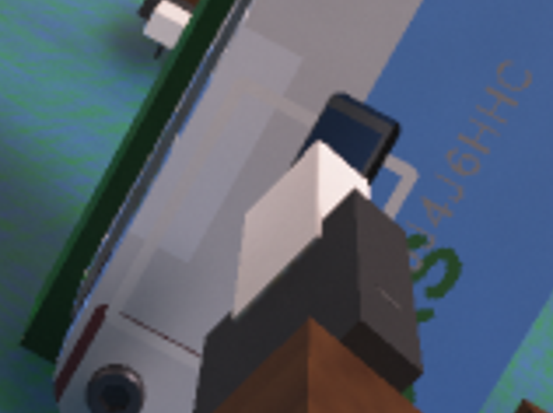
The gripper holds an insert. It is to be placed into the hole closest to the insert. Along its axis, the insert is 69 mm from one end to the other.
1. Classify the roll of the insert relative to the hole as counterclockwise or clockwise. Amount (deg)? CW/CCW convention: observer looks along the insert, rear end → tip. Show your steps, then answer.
Across its tip, its midline runs from (282, 177) to (330, 219)
Matched to the hole, that would run from (277, 183) to (335, 213)
So it's rolled about 13° clockwise
Answer: 13° clockwise
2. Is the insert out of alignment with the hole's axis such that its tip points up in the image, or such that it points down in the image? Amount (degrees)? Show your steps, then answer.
Tip at (306, 198)
30 mm back along its center line: (300, 389)
If it were straight, that would be at (334, 333)
The difference has a component of 58.2 px down in the image
At about 17.0 px/mm, that's 58.2 / 17.0 = 3.4 mm
Its rear end leans asin(3.4 / 30) = 7° that way, so its tip points up in the image
Answer: 7° up
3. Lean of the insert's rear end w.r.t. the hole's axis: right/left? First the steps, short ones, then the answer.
Tip at (306, 198)
30 mm back along its center line: (300, 389)
If it were straight, that would be at (334, 333)
The difference has a component of 32.4 px left
At about 17.84 px/mm, that's 32.4 / 17.84 = 1.8 mm
Its rear end leans asin(1.8 / 30) = 3° that way, so its tip points right
Answer: Left
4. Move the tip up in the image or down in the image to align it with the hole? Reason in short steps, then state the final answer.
Tip at (306, 198), hole at (340, 158)
Gap along the axis ≈ 7.7 mm
Pushed straight in, it lands at (301, 174)
Its miss has a component of 16.0 px down in the image
Scale that way ≈ 12.37 px/mm
Offset = 16.0 / 12.37 = 1.3 mm
Answer: Up
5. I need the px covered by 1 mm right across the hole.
12.8
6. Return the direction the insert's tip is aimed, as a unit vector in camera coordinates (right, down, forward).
[0.11, -0.27, 0.96]
